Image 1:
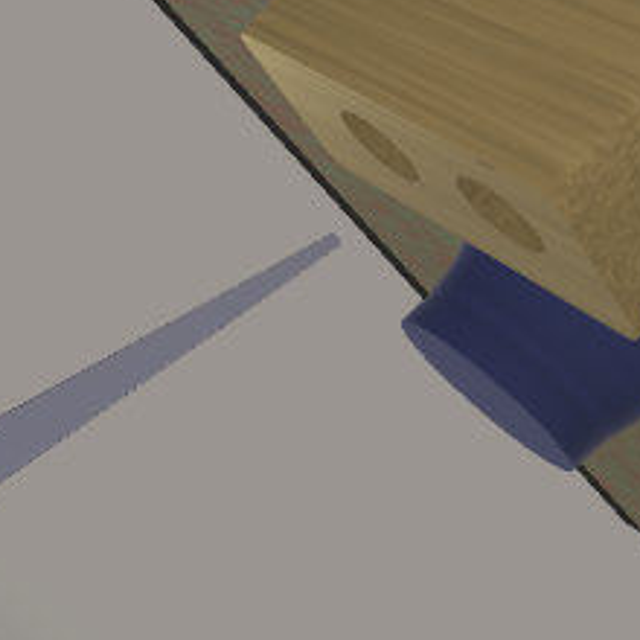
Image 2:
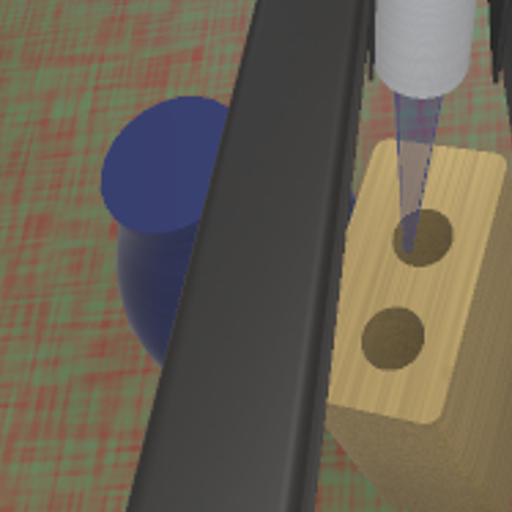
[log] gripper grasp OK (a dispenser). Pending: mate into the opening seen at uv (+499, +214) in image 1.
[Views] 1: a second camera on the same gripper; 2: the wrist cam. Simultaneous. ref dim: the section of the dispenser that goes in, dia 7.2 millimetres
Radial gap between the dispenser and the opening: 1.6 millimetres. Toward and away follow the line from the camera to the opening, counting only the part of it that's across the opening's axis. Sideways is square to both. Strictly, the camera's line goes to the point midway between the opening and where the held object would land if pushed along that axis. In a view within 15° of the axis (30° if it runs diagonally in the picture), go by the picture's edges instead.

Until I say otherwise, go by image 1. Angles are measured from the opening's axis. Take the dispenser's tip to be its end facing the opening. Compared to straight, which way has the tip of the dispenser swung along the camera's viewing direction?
Away from the camera

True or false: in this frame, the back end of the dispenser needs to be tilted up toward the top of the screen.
False

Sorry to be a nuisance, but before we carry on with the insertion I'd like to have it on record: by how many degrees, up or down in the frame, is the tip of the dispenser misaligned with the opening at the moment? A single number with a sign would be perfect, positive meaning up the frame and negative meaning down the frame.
-13.8°

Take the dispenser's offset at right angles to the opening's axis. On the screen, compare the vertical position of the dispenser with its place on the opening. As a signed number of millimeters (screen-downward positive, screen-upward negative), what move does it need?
+9 mm

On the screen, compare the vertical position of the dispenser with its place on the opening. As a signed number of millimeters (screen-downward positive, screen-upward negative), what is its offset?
-9 mm

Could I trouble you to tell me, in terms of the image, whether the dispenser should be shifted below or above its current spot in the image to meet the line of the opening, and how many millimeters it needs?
Below, 9 mm

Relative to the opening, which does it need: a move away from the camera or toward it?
toward

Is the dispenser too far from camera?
Yes
